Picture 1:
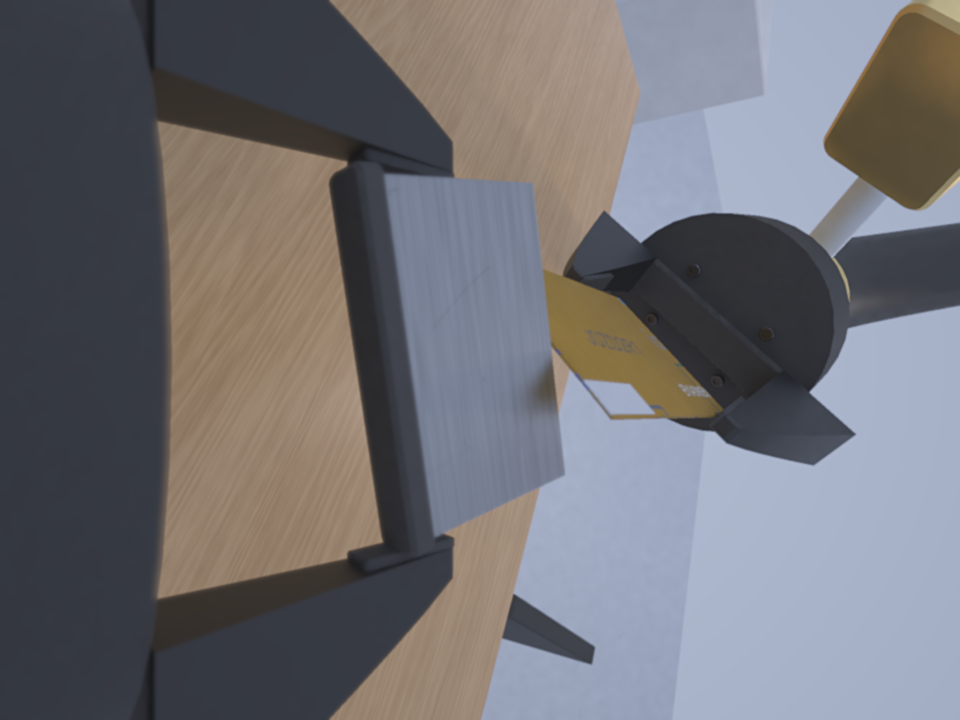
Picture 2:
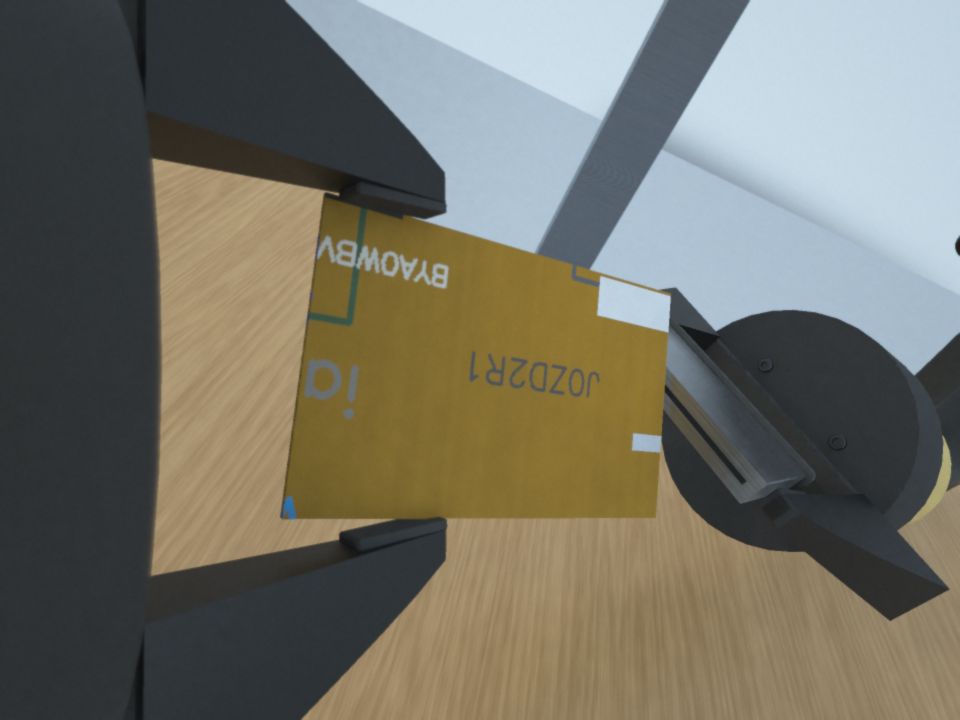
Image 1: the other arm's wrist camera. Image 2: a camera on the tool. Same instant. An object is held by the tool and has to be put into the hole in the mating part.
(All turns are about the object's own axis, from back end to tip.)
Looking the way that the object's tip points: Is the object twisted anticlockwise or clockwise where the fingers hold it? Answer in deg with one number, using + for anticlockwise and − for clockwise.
2
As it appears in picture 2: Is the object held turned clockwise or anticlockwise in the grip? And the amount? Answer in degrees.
Anticlockwise, 2°
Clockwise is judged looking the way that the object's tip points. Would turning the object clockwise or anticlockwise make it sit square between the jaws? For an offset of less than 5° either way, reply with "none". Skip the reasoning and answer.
none
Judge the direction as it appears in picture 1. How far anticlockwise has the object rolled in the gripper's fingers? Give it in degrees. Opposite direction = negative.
-2
